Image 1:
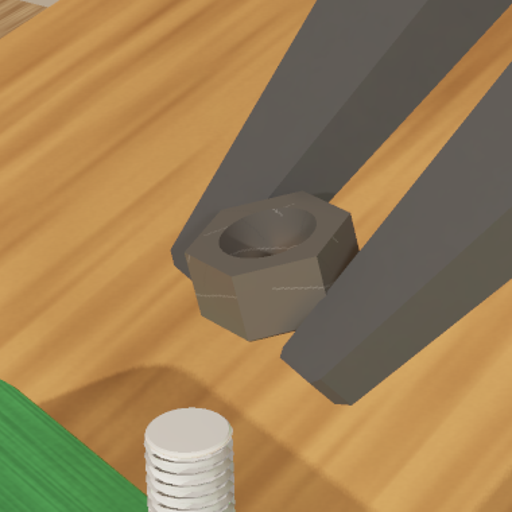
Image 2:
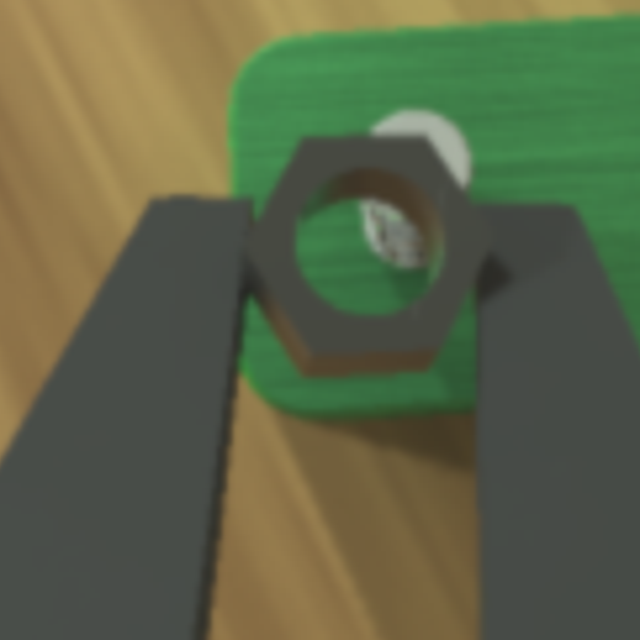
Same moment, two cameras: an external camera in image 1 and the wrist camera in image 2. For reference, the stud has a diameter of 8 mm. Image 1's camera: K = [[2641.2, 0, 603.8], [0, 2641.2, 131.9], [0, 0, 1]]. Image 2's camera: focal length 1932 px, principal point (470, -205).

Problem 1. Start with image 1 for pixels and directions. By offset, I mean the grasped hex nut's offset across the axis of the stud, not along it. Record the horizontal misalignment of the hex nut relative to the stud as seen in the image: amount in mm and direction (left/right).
9 mm right
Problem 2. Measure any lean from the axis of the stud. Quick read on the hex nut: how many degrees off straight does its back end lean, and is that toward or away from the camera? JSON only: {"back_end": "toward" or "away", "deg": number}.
{"back_end": "away", "deg": 2}
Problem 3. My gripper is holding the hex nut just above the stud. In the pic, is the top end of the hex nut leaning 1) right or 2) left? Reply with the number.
2
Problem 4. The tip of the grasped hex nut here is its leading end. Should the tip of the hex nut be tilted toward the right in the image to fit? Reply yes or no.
no
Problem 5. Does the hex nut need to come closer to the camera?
Yes.
